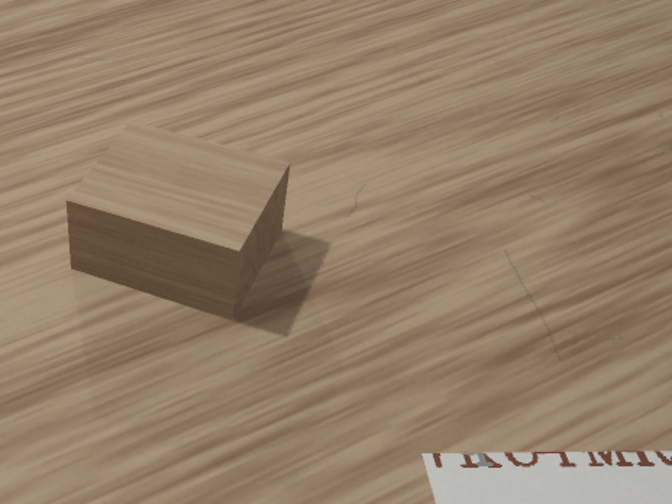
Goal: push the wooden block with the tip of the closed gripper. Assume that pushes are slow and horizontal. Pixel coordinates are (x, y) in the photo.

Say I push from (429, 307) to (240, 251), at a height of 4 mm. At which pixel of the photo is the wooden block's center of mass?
(179, 216)

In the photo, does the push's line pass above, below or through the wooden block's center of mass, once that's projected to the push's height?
Through it

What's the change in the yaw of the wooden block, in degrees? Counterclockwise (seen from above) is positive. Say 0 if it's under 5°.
0
